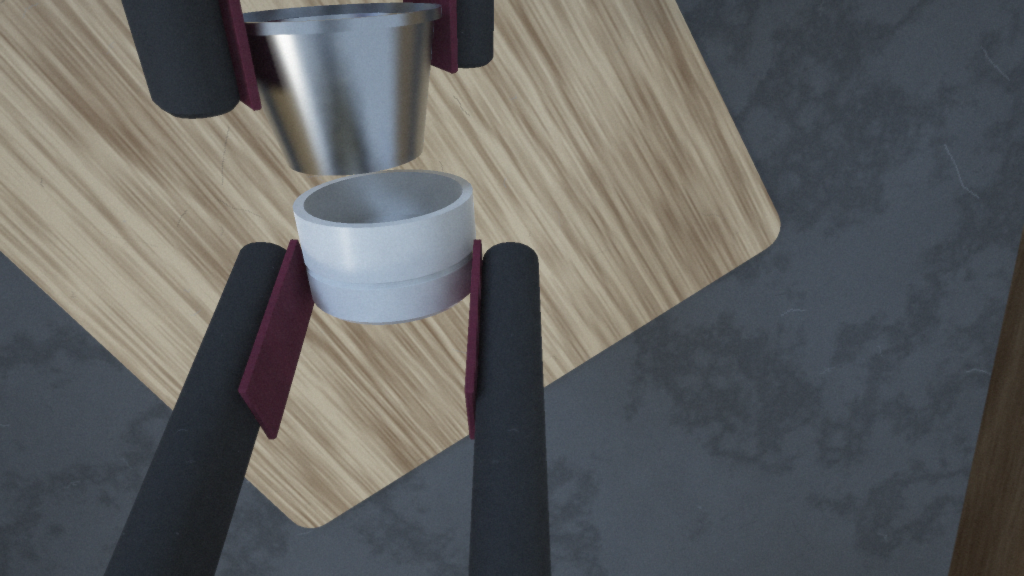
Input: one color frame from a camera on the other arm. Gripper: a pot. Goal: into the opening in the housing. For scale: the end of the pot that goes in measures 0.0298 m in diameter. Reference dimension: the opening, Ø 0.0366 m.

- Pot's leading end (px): (356, 154)
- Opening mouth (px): (384, 194)
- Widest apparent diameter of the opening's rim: 159 px
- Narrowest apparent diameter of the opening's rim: 49 px
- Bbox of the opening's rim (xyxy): [303, 172, 462, 223]
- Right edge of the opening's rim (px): (461, 186)
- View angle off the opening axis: 72°
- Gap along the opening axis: 10 mm
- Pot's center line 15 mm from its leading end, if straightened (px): (345, 84)
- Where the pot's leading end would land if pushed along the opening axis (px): (363, 196)

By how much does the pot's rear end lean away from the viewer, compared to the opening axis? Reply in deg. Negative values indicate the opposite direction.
-1
